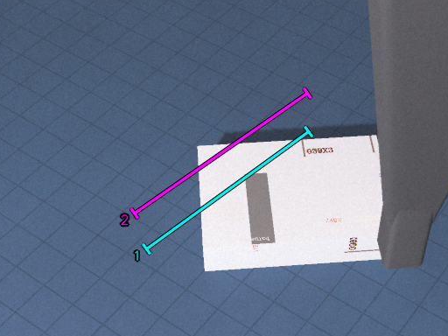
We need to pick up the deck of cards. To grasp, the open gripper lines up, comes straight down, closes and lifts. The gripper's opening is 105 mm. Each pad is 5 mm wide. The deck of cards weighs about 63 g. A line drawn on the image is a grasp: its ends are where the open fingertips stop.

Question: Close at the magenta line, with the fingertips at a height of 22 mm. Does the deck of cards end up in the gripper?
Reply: No
